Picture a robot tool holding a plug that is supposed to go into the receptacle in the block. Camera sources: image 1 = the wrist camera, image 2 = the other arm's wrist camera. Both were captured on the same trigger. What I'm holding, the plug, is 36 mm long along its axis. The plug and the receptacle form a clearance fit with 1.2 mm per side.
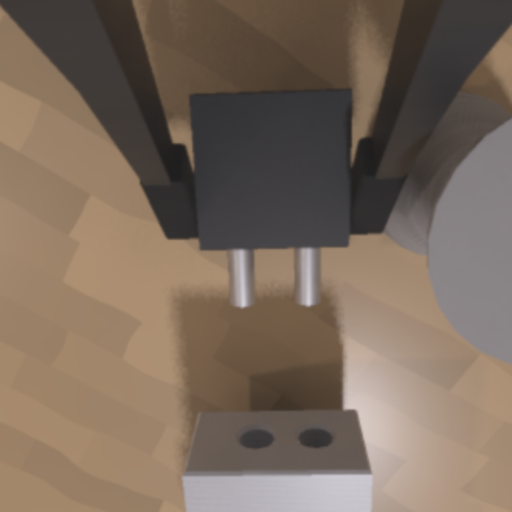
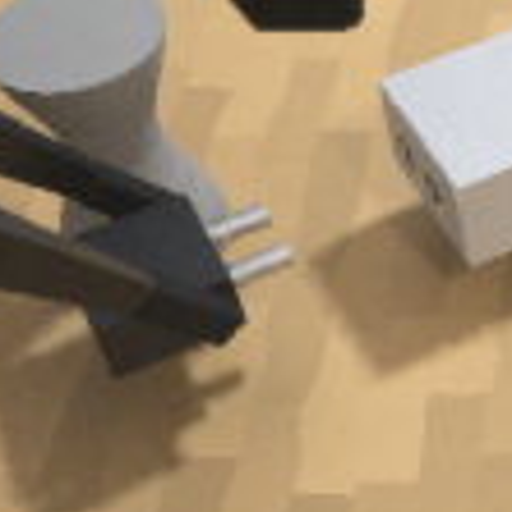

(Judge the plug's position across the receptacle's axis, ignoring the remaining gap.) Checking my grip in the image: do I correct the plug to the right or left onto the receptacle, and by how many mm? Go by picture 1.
Right, 1 mm
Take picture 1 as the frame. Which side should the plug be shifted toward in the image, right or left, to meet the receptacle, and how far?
Right, 1 mm
